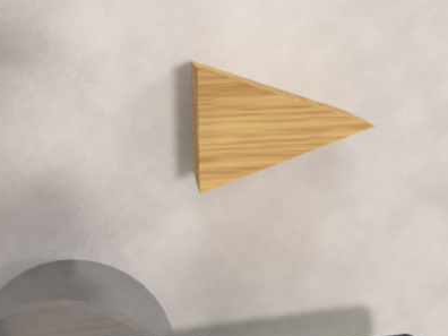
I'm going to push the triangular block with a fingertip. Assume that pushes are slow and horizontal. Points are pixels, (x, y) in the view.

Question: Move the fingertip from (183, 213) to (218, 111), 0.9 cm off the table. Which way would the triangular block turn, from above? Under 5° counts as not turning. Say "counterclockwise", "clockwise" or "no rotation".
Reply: clockwise
